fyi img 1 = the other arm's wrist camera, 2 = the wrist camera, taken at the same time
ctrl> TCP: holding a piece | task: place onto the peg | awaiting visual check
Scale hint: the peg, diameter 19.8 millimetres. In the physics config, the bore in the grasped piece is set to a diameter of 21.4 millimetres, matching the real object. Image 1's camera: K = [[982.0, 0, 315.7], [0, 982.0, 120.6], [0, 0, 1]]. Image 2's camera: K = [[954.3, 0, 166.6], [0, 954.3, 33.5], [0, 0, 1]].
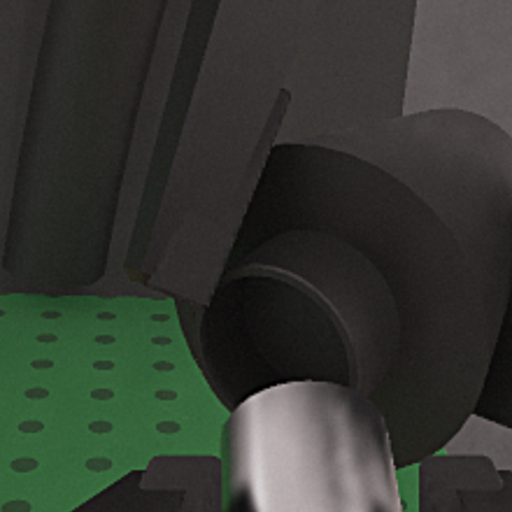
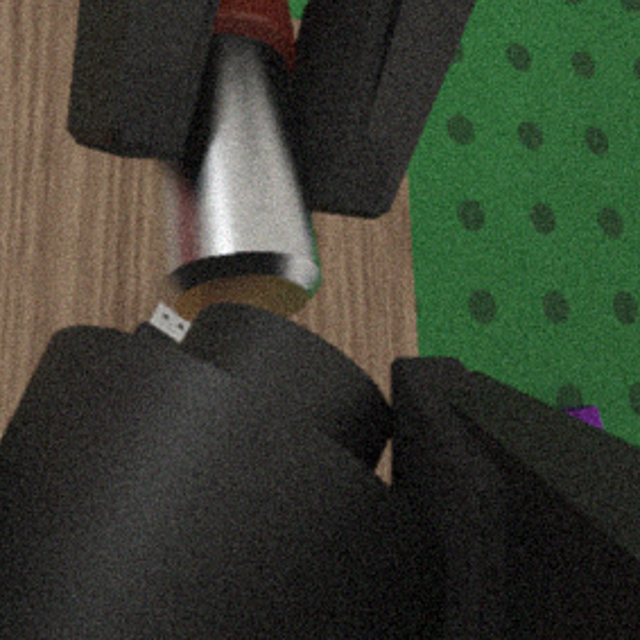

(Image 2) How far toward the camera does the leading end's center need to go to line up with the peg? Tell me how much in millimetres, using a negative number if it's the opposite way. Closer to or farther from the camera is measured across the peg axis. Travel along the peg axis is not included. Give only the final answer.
-1.0

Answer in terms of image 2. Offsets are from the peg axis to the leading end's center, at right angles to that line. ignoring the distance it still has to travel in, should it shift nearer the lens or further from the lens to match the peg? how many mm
further from the lens, 1.0 mm

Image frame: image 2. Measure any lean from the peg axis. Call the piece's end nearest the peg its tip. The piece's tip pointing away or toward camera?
away

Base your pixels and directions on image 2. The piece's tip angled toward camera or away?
away

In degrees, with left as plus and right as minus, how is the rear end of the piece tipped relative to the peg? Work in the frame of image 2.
+33°
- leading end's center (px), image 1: (272, 355)
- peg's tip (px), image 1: (303, 428)
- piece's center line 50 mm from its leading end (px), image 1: (417, 222)
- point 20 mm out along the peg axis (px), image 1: (293, 315)
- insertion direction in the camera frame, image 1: [0.08, 0.51, -0.86]
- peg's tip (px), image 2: (241, 303)
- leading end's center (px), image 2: (291, 371)
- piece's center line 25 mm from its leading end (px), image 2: (177, 592)
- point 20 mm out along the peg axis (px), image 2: (261, 486)
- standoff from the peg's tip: 8.8 mm
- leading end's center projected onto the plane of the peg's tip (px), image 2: (281, 295)
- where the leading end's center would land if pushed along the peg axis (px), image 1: (275, 409)
